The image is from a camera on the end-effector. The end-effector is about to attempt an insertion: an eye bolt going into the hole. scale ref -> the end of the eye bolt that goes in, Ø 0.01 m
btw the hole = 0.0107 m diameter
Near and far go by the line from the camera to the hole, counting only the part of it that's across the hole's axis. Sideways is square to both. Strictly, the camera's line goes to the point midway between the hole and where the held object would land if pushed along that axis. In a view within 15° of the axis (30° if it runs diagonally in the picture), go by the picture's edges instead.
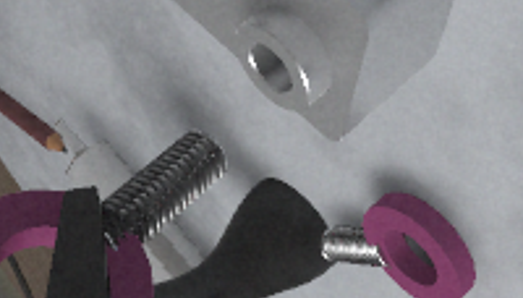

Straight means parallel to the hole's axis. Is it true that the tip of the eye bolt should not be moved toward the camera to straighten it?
No
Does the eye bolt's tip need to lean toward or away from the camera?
It needs to lean toward the camera.
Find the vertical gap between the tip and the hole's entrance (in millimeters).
22.3 mm
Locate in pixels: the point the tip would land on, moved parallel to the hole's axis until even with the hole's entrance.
(297,80)
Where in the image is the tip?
(206,152)
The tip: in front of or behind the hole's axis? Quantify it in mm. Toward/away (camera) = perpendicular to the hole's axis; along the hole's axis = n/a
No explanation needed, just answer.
In front, 6.0 mm
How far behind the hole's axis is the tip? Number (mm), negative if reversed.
-6.0
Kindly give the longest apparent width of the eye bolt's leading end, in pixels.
55 px
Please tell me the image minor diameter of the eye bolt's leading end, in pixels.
32 px
